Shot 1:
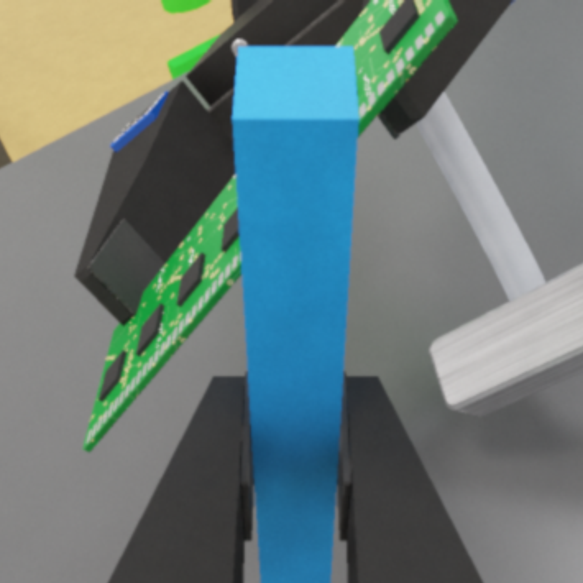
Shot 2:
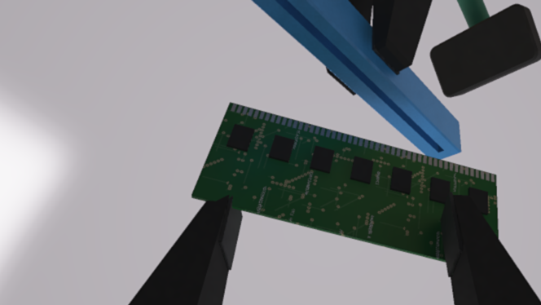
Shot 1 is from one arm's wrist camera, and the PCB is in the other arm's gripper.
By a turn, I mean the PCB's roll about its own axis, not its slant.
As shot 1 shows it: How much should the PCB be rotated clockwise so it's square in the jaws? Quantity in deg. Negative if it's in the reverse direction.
12

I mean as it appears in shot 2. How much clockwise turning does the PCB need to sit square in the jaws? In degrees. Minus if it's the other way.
-12
